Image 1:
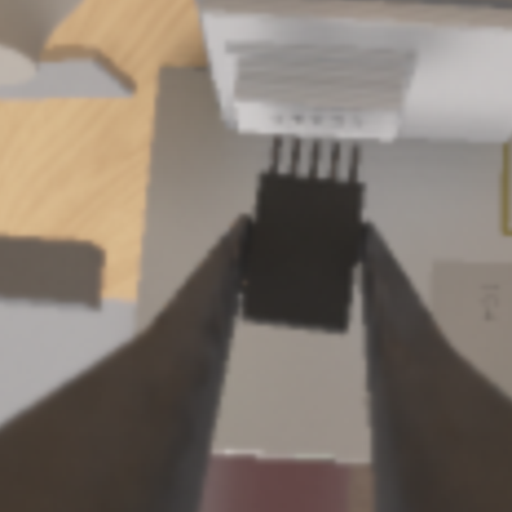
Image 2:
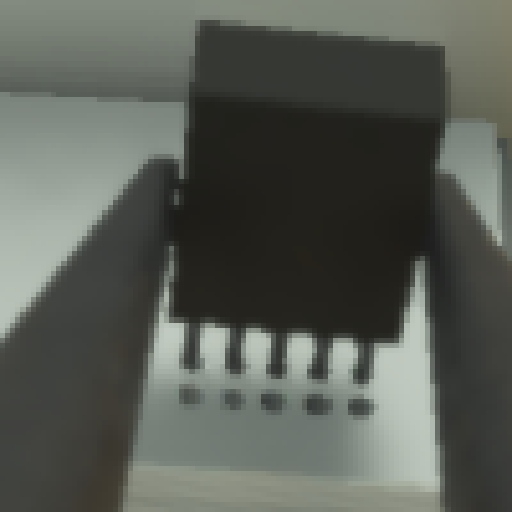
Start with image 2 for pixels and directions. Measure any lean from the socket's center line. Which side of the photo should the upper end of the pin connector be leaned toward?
The left.

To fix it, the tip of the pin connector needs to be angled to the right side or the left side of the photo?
It needs to be angled to the right side.
